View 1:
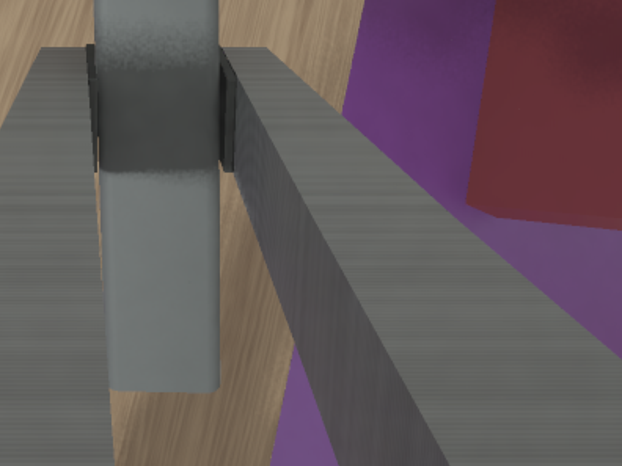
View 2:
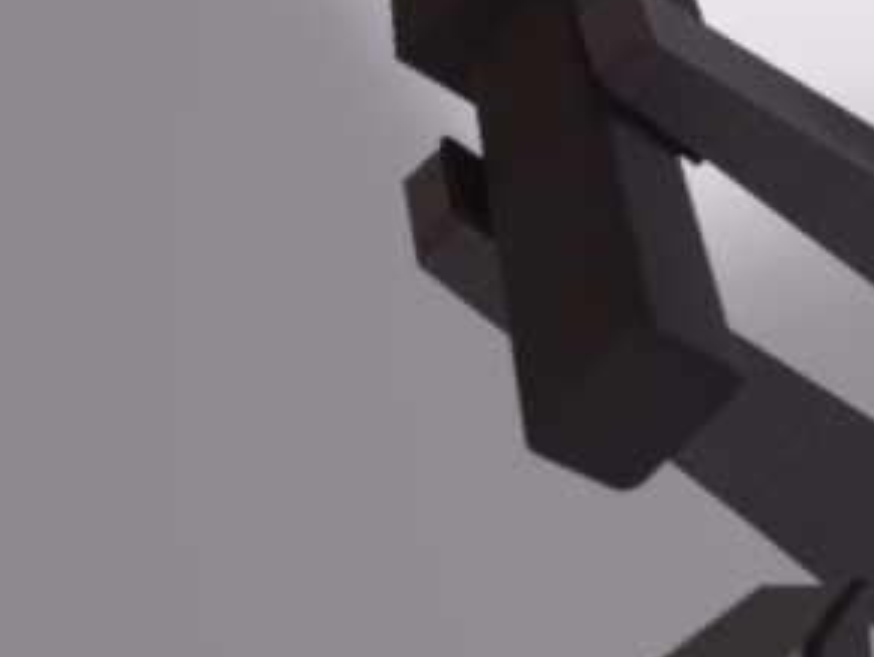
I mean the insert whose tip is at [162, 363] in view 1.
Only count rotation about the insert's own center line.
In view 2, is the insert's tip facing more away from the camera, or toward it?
toward

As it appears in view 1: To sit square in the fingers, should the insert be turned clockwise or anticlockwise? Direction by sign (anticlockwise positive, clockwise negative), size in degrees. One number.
4

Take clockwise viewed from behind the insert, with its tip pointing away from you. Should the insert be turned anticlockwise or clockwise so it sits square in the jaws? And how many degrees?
anticlockwise, 4°

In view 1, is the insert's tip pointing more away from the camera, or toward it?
away
